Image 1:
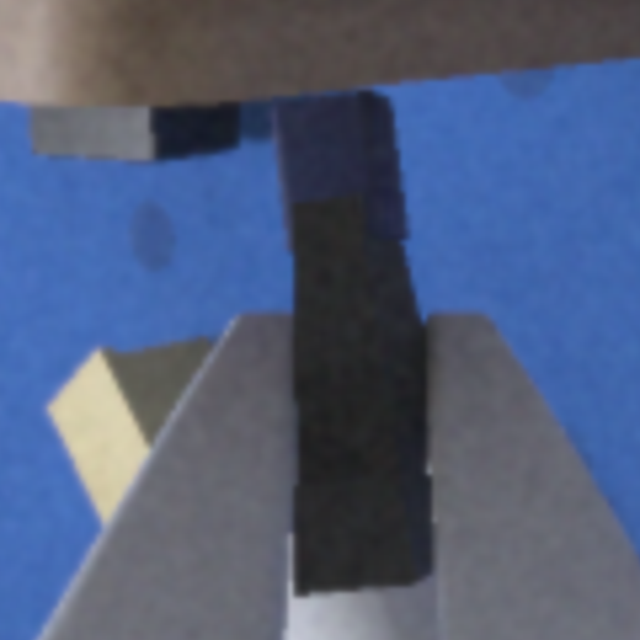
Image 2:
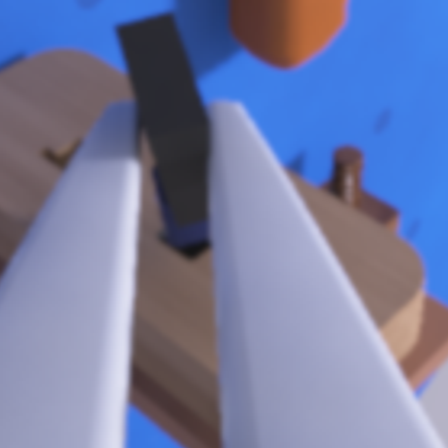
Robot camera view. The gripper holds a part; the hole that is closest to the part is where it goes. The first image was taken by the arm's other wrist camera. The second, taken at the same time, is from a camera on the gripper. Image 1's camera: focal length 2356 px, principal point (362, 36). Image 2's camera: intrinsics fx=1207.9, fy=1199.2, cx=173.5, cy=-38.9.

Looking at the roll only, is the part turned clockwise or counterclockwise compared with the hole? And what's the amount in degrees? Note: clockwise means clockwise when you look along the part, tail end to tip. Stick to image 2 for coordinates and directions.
Clockwise, 33°
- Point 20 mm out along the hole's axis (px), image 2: (189, 124)
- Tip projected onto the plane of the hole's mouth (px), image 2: (189, 235)
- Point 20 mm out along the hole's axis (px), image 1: (333, 358)

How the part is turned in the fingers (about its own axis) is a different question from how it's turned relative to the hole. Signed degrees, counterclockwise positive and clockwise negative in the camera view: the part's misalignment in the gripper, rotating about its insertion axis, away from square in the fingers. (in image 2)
13°

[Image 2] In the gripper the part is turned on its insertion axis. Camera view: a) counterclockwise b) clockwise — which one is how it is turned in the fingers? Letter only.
a

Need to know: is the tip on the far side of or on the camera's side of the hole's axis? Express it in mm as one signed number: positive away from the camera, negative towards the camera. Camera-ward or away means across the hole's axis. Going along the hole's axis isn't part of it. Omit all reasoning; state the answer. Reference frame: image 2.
-0.1
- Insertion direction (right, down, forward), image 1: [-0.02, -1.00, -0.07]
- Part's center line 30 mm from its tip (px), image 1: (387, 552)
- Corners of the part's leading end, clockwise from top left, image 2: (158, 209), (207, 196), (220, 236), (170, 249)
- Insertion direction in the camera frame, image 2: [0.02, 0.86, 0.52]
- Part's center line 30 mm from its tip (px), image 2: (160, 77)
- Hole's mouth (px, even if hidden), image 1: (327, 63)

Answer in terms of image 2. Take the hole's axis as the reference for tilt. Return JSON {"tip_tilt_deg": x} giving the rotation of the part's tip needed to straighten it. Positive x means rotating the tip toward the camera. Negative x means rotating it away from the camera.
{"tip_tilt_deg": 10}

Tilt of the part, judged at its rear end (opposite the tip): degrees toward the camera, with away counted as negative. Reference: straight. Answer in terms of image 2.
10°
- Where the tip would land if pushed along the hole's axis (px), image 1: (330, 63)
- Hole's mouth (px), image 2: (190, 235)
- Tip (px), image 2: (189, 222)

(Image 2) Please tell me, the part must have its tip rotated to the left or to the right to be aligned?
To the left.

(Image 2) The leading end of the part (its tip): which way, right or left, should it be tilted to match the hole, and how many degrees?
Left, 6°
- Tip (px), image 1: (331, 100)
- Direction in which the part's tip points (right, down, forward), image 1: [-0.13, -0.99, 0.12]

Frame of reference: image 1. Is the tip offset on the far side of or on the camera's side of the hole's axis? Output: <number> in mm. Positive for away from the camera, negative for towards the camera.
-0.1
